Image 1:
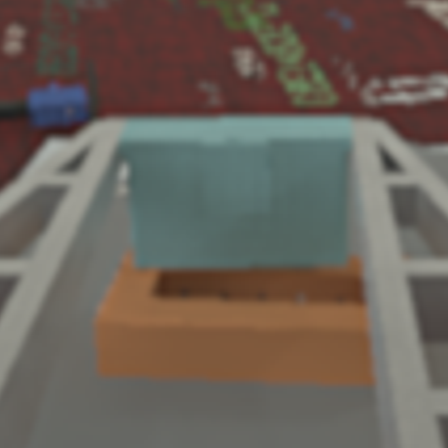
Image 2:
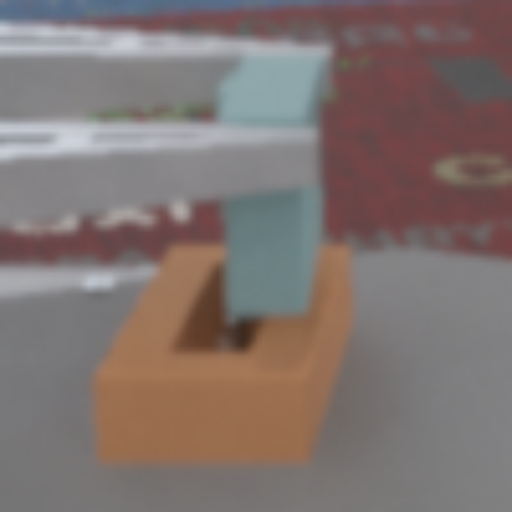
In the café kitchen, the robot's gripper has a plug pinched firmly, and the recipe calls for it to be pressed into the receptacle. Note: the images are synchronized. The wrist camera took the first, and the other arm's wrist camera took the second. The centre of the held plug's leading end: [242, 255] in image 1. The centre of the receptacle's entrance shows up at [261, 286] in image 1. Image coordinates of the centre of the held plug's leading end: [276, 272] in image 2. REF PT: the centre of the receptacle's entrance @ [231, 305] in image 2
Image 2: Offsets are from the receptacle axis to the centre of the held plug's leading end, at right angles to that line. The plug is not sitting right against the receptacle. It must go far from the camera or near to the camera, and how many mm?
Near to the camera, by 3 mm.
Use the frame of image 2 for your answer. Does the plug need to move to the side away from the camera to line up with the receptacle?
No
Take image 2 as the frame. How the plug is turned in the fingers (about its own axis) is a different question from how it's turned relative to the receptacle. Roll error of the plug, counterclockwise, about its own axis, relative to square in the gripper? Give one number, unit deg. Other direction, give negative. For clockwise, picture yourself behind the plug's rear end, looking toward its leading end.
-1
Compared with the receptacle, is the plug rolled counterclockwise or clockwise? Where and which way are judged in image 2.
Counterclockwise
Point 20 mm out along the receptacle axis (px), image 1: [259, 167]
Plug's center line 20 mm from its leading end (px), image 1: [237, 138]
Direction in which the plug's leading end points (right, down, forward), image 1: [0.02, 0.94, 0.33]
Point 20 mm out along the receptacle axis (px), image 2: [224, 129]
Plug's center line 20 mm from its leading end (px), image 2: [273, 97]
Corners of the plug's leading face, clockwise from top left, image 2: [250, 234], [322, 233], [306, 316], [226, 317]
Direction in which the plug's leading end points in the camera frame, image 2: [-0.04, 0.92, 0.39]
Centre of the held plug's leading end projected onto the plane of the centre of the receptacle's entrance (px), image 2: [277, 295]
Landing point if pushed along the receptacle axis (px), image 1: [243, 270]
